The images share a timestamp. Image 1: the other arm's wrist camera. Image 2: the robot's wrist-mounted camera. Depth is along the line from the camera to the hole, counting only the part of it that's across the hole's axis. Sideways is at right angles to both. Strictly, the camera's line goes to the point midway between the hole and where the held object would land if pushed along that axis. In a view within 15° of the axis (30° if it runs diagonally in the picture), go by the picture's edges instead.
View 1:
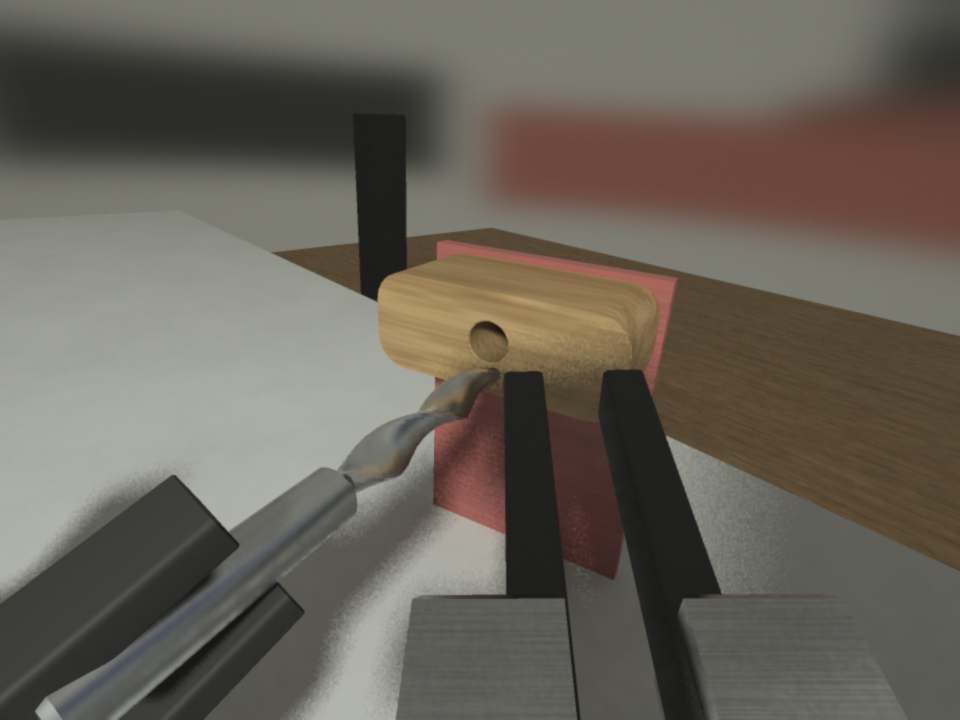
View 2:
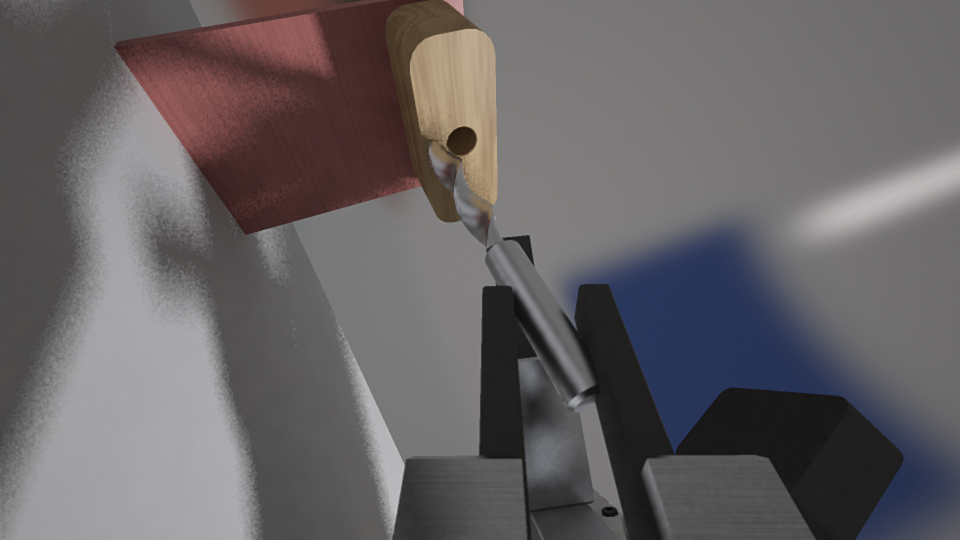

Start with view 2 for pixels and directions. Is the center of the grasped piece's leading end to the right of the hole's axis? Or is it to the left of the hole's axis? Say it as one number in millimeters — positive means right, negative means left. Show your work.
Leading end at (439, 151), hole at (461, 142)
Gap along the axis ≈ 1.6 mm
Pushed straight in, it lands at (437, 149)
Its miss has a component of 24.1 px left
Scale that way ≈ 2.54 px/mm
Offset = 24.1 / 2.54 = 9.5 mm
Answer: -9.5
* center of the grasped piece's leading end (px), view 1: (484, 377)
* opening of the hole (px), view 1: (487, 342)
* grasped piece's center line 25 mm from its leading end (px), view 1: (437, 413)
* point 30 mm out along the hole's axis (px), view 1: (428, 382)
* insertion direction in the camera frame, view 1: [0.47, -0.32, 0.82]
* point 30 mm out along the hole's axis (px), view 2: (491, 183)
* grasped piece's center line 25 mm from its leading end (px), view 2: (460, 186)
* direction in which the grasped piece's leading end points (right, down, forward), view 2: [-0.37, -0.69, 0.62]
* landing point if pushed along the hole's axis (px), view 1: (487, 375)
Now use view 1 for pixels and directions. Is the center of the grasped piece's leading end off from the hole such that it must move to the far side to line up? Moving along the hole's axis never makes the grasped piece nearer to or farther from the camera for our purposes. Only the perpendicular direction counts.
no
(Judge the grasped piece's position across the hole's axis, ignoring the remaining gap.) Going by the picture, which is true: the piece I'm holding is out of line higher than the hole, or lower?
lower
